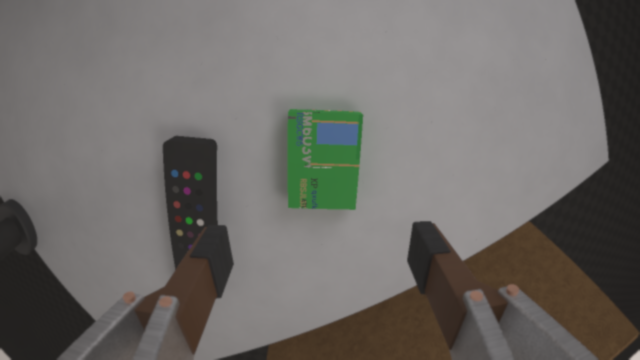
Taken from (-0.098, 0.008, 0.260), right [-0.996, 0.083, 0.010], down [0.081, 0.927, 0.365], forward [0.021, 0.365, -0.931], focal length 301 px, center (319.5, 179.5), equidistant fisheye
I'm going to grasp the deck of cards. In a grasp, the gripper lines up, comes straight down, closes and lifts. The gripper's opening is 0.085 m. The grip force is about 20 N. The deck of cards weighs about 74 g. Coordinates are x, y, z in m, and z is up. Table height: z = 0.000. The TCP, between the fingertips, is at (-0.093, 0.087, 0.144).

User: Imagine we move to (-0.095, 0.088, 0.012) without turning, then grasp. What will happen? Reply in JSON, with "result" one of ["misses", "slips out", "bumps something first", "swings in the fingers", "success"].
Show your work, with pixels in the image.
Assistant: Open fingertips: (272, 162) and (369, 160)
Their height above the table: 0.012 m
Way in: clear.
The fingers overlap it by 0.005 m from their tips.
Width at the pads: 0.061 m
Once gripped, the pads press on it head-on.
Weight: about 74 g
Center of mass: (323, 160), 0.001 m horizontally from the middle of where it's gripped
The pads can hold that.
Answer: {"result": "success"}
